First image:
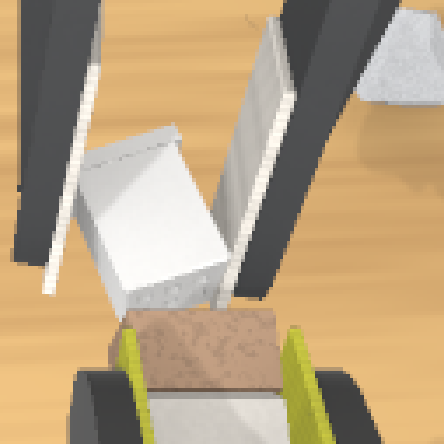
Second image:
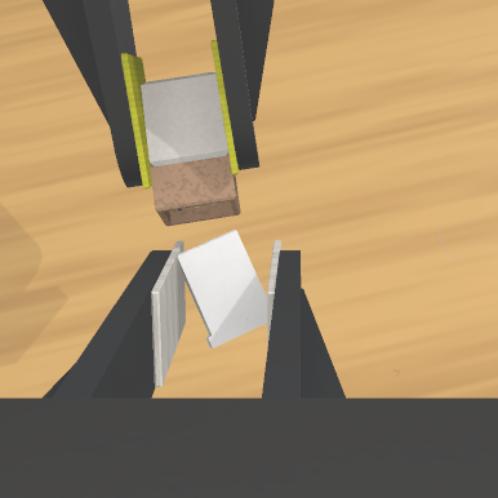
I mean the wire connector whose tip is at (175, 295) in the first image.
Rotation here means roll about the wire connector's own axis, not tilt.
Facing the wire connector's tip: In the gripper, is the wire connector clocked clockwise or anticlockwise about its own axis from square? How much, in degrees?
Anticlockwise, 10°
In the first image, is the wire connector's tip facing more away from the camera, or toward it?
Toward
